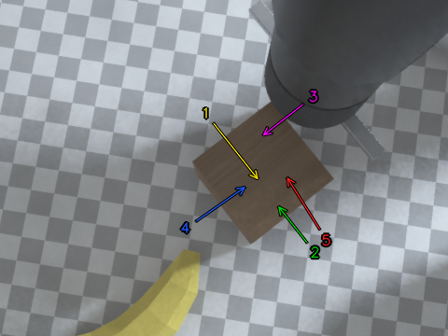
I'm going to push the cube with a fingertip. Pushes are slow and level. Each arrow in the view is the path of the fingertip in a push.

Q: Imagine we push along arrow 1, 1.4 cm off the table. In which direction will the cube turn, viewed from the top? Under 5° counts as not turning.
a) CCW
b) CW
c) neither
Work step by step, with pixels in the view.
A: The push goes from (213, 123) to (257, 178).
In the view, it goes mostly down.
The center of mass is at (260, 176).
The push's line passes through the center of mass.
Pushing down, through the center of mass, slides it with almost no turn.
Answer: c
